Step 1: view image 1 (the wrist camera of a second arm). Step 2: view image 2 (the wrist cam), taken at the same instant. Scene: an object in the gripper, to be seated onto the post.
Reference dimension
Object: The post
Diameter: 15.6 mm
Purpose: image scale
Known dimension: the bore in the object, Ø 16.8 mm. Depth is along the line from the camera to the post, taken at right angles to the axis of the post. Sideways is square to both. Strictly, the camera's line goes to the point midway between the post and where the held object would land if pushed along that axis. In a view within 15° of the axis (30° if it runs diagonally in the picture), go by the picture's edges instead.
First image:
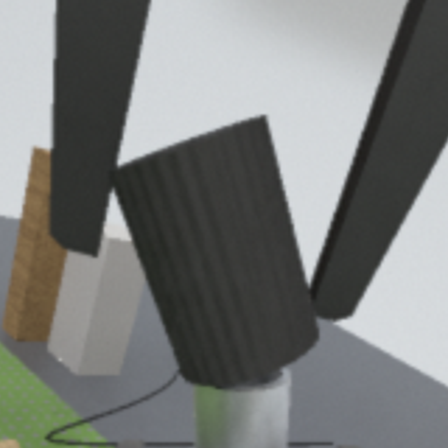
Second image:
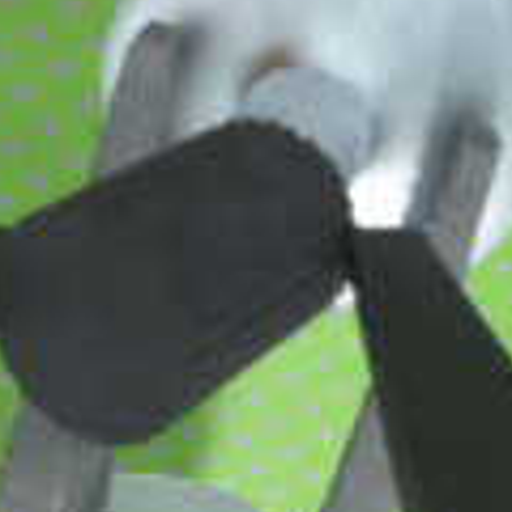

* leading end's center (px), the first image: [249, 352]
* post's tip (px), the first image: [242, 372]
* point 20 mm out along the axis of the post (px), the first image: [245, 239]
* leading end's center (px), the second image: [264, 220]
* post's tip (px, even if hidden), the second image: [266, 193]
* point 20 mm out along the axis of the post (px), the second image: [216, 276]
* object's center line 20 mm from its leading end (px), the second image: [150, 289]
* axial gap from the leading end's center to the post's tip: 3.6 mm
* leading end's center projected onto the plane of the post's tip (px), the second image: [272, 207]
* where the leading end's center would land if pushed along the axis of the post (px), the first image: [248, 374]

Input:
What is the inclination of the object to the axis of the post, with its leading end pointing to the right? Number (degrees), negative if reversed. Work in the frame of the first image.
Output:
18.0

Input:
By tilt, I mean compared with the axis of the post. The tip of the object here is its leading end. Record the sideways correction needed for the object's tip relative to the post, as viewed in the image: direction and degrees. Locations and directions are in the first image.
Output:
Left, 18.0°

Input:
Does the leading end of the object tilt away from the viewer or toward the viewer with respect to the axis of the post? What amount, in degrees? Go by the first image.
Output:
2.9° away

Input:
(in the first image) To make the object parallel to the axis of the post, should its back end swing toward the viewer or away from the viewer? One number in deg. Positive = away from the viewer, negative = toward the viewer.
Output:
2.9

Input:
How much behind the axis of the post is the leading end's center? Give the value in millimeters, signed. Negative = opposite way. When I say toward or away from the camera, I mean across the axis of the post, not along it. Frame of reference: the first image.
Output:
-1.3

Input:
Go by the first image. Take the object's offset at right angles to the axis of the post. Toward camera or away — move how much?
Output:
1.3 mm away from the camera.

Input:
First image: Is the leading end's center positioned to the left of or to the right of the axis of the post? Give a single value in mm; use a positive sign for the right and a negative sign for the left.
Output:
1.1

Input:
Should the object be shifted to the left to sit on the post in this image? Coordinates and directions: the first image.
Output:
Yes
